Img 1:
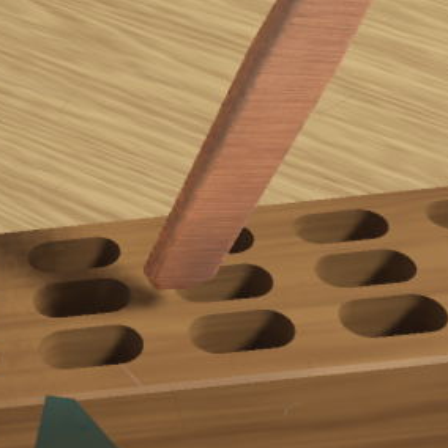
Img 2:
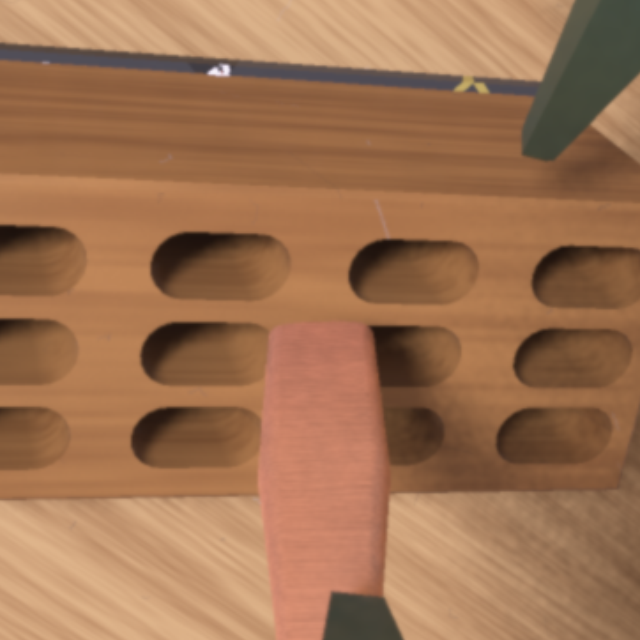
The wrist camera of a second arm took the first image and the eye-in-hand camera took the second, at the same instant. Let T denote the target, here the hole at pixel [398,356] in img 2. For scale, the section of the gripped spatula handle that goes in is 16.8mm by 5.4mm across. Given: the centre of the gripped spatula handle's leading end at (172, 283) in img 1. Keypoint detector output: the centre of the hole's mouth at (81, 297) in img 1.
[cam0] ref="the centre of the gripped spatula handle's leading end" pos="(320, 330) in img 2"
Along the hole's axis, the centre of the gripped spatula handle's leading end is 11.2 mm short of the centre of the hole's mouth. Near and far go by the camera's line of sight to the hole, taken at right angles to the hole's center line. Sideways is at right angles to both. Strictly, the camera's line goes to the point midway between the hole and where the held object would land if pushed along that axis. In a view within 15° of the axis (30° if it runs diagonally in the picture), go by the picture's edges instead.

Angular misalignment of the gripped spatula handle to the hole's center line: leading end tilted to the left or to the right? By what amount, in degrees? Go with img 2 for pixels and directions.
Right, 8°
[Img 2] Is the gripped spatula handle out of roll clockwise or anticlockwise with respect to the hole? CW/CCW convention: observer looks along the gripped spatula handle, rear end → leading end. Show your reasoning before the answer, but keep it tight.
Across its leading end, its midline runs from (289, 331) to (351, 330)
Matched to the hole, that would run from (289, 327) to (351, 334)
So it's rolled about 9° anticlockwise
Answer: Anticlockwise
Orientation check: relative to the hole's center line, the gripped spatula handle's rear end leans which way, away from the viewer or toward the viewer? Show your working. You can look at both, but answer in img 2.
Leading end at (320, 330)
50 mm back along its center line: (323, 457)
If it were straight, that would be at (417, 501)
The difference has a component of 76.3 px toward the viewer
At about 6.11 px/mm, that's 76.3 / 6.11 = 12.5 mm
Its rear end leans asin(12.5 / 50) = 14° that way, so its leading end points away from the viewer
Answer: Toward
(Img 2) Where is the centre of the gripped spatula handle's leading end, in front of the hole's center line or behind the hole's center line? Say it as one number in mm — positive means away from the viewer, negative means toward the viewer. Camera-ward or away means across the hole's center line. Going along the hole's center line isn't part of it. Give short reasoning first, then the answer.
Img 2: leading end at (320, 330), hole at (398, 356)
Img 1: leading end at (172, 283), hole at (81, 297)
Let g be the gap along the axis, d the offset away from img 2's camera, and s the offset to the right in img 2
s ≈ -8.9 mm
In img 2 it looks -10.4 mm out along the axis: 0.56 g + 0.83 d + 0.03 s = -10.4
In img 1 it looks 20.0 mm across the axis (right is positive): -0.68 d - 0.73 s = 20.0
Solving: g = 11.3 mm, d = -19.9 mm
Answer: -19.9
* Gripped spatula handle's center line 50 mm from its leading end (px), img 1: (278, 87)
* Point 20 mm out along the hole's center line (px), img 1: (80, 232)
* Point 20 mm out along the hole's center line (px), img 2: (435, 413)
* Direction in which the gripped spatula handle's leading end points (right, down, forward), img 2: [0.00, -0.29, 0.96]
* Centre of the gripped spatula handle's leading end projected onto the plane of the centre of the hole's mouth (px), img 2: (303, 300)
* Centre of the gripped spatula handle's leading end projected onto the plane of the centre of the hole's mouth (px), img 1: (169, 319)
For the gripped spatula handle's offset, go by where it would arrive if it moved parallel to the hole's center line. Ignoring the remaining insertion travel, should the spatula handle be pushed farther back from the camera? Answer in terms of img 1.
Yes.
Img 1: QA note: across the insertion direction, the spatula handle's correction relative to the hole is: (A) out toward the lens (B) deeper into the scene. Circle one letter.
B
